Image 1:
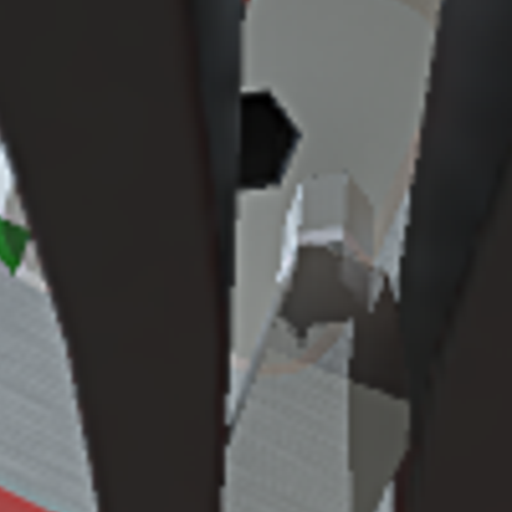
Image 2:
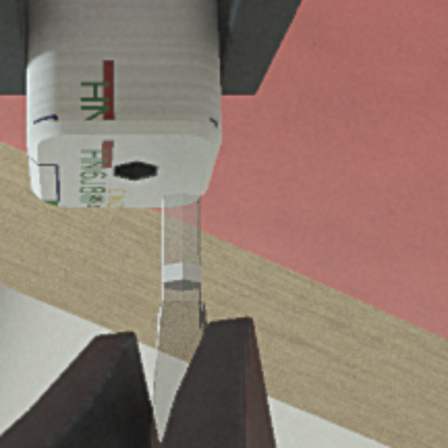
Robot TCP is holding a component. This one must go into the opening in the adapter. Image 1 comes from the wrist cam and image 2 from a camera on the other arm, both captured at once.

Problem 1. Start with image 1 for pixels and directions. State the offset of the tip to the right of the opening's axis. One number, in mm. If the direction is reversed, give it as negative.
5.6

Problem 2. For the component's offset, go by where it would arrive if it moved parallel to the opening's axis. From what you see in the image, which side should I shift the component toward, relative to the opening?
The left

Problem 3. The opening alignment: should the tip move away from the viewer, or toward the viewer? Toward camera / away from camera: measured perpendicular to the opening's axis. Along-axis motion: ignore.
Toward

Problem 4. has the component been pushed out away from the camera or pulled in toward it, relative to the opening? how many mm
pushed out away from the camera, 3.0 mm

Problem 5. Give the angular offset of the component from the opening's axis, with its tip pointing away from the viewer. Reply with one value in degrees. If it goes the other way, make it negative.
0

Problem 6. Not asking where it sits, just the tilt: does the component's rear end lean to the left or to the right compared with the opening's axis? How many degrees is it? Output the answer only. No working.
Left, 1°

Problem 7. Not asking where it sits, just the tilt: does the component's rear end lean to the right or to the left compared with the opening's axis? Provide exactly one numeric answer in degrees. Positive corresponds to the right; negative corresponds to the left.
-1

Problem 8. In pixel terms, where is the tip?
(330, 212)

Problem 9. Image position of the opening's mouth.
(247, 142)

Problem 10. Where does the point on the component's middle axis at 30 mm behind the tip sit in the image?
(315, 400)

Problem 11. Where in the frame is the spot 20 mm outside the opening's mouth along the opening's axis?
(236, 255)

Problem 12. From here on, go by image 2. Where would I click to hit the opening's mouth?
(135, 171)

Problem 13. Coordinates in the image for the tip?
(181, 199)

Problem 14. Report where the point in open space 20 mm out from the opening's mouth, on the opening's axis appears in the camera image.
(137, 309)

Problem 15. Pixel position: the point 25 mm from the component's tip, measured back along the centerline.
(181, 376)

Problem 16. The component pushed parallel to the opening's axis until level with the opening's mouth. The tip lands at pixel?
(180, 173)

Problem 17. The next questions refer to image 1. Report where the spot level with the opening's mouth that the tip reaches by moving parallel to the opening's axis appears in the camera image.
(330, 191)
